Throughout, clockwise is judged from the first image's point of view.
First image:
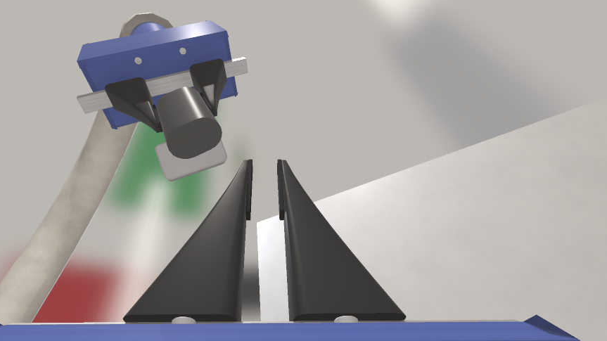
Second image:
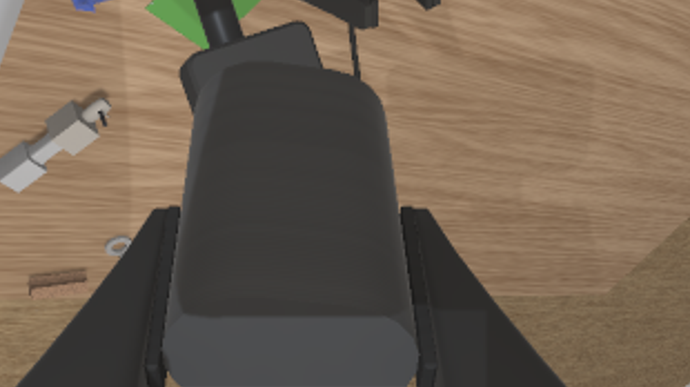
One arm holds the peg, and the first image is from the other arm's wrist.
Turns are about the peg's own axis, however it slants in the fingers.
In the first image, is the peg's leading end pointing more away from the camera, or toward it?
toward
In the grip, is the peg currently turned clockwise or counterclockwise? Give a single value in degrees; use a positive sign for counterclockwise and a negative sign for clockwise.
9
